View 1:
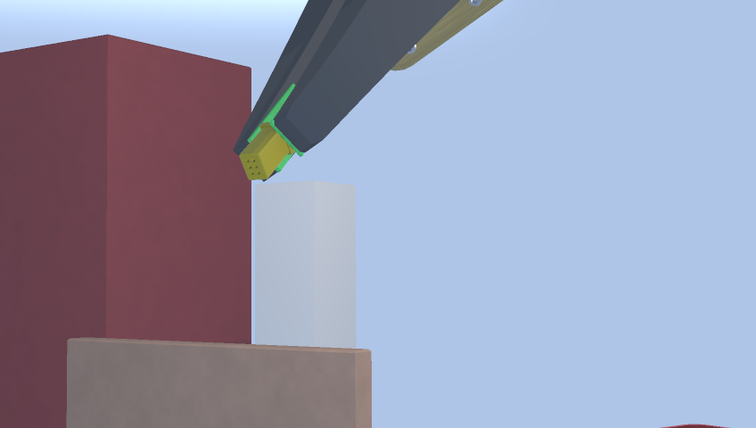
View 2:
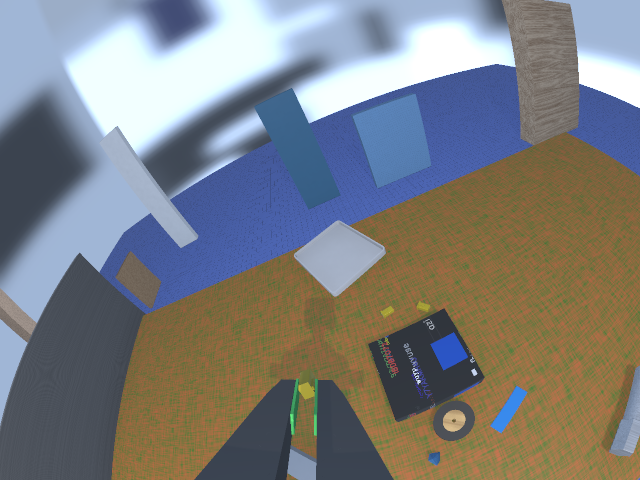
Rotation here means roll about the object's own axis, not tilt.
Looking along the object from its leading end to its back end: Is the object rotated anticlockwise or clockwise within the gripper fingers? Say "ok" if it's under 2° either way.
Clockwise
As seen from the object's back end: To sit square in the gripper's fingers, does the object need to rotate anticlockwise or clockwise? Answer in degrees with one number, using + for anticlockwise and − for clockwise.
-27.2
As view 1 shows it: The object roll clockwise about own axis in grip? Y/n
Yes
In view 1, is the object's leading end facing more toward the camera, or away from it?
Toward
